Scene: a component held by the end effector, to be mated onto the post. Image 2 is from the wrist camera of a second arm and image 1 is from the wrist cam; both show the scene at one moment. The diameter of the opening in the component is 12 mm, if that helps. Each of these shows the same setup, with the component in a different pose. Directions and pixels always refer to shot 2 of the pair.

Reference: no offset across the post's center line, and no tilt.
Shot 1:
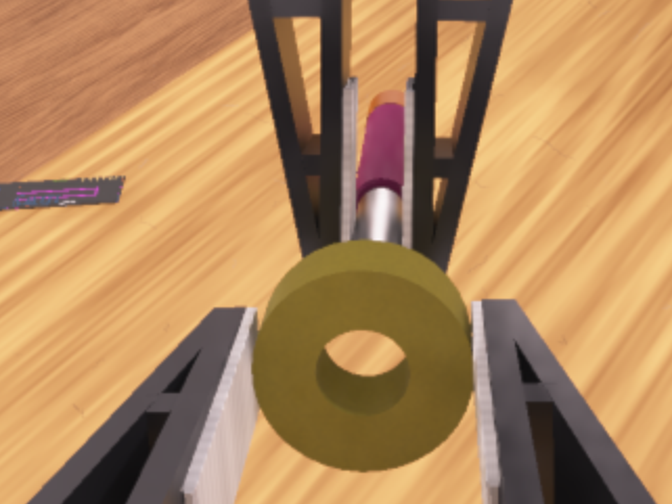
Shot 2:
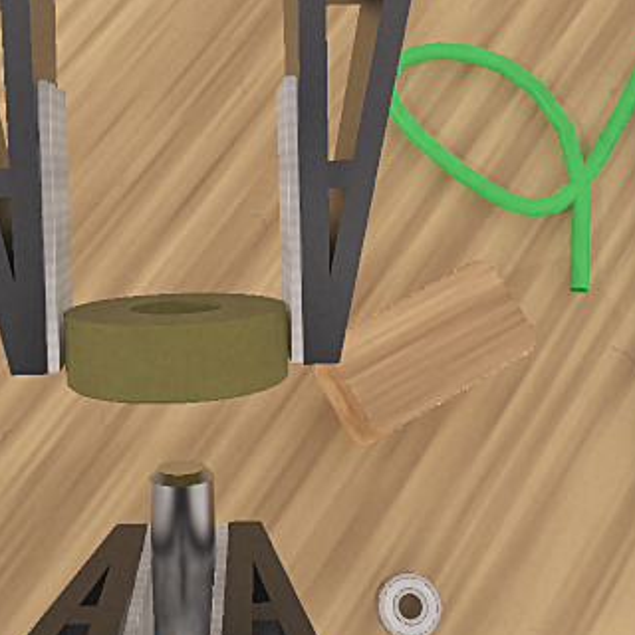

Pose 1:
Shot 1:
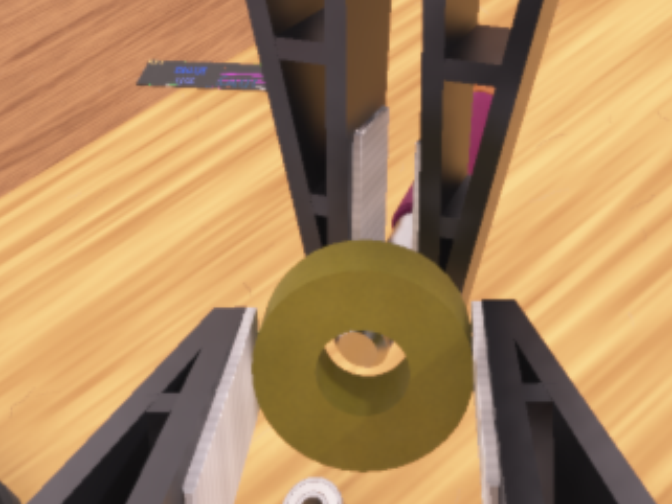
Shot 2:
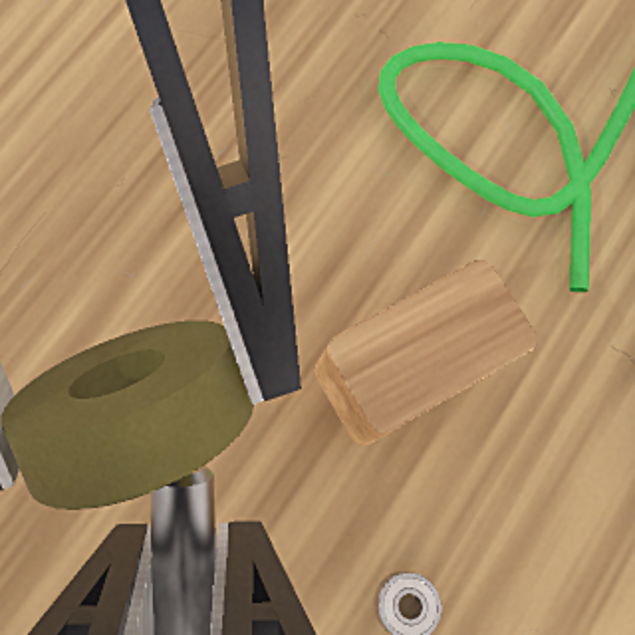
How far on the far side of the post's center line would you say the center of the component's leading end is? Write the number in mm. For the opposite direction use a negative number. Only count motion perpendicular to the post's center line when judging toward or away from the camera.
-7.8
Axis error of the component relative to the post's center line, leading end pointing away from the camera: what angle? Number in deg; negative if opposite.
8
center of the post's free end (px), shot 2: (181, 467)

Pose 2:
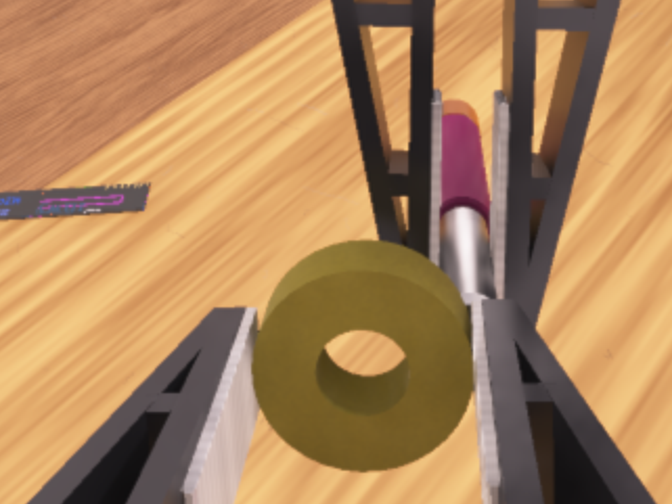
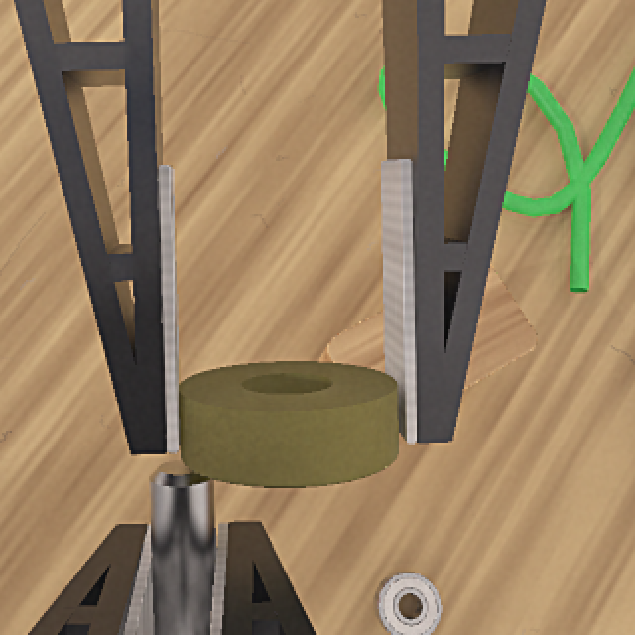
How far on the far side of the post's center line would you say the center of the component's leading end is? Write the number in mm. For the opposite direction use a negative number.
0.8
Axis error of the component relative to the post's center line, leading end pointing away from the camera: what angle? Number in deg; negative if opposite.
0
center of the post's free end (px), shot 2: (181, 467)

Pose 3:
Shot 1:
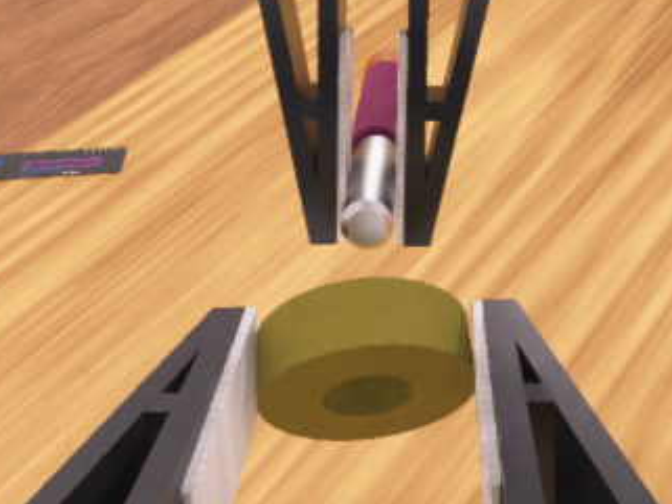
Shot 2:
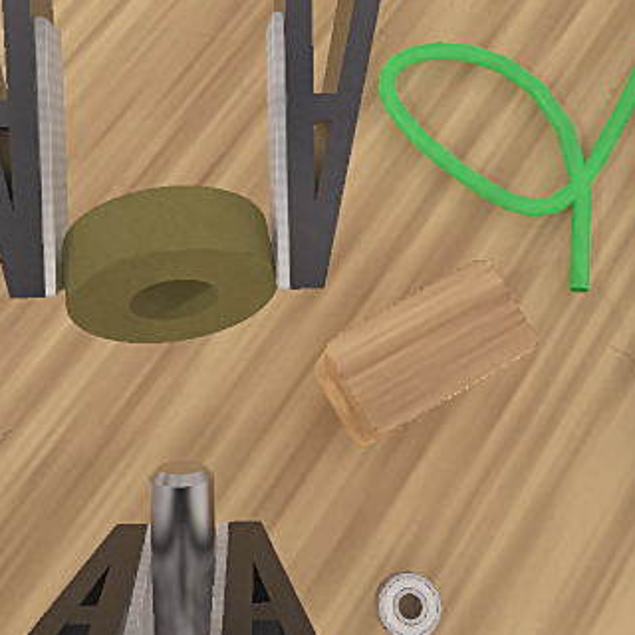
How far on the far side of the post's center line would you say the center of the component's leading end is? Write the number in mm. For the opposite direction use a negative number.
5.0
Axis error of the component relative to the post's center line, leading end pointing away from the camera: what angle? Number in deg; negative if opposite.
-33
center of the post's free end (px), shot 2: (181, 467)
